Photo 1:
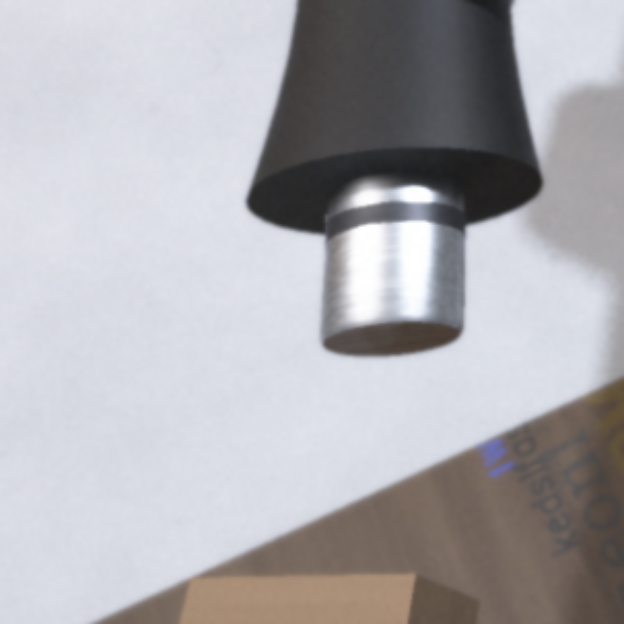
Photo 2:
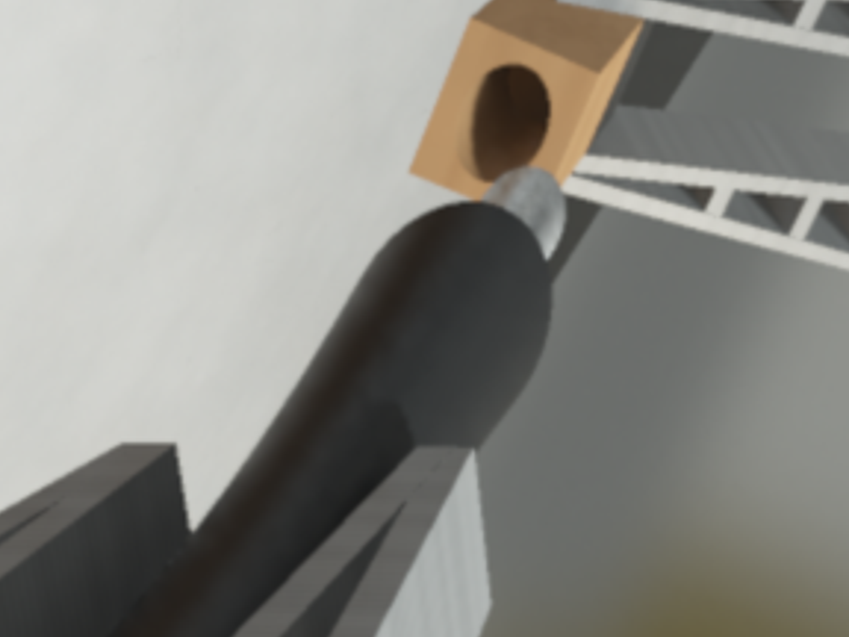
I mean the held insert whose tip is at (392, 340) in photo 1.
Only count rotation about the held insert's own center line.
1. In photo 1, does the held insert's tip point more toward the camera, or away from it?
toward

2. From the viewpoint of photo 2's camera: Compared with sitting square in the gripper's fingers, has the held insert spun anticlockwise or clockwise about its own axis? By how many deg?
29° clockwise
